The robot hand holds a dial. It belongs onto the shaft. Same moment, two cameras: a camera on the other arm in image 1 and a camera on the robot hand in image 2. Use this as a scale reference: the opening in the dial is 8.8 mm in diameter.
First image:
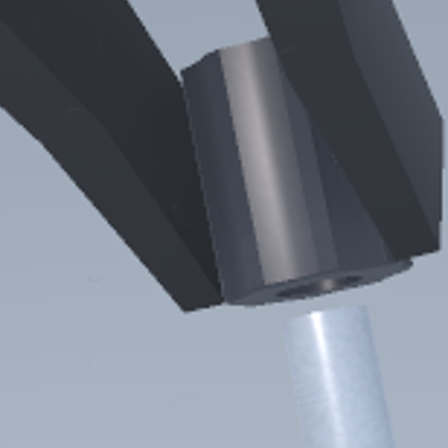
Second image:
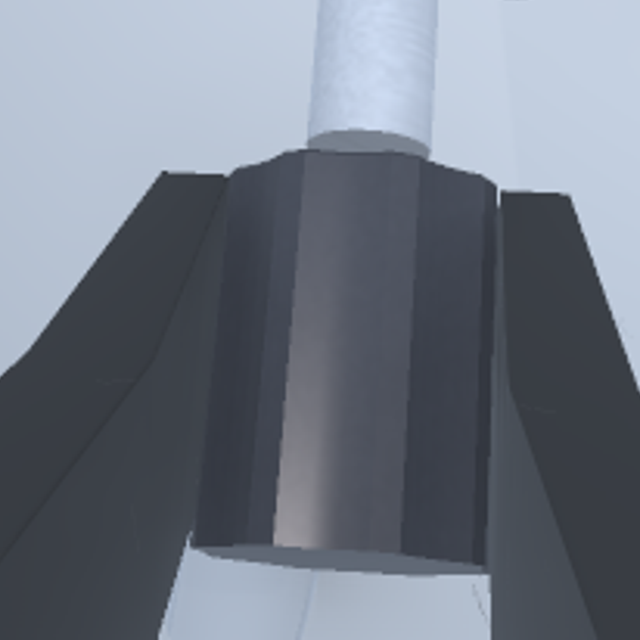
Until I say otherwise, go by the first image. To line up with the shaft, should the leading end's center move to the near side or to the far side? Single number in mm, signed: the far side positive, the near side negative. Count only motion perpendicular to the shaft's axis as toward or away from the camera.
0.0

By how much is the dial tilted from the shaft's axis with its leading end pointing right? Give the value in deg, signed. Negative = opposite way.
0.1

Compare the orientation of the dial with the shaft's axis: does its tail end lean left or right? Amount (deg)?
Left, 0.1°
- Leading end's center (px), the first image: (319, 286)
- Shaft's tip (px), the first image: (324, 314)
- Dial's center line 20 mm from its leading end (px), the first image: (279, 88)
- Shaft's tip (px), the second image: (368, 149)
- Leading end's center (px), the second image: (365, 189)
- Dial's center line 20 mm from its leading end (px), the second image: (345, 503)
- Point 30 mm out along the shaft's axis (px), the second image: (336, 629)
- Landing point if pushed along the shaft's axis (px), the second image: (368, 149)
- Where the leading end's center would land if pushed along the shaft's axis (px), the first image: (325, 314)

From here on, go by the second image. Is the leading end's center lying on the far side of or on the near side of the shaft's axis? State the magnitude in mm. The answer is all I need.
0.0 mm
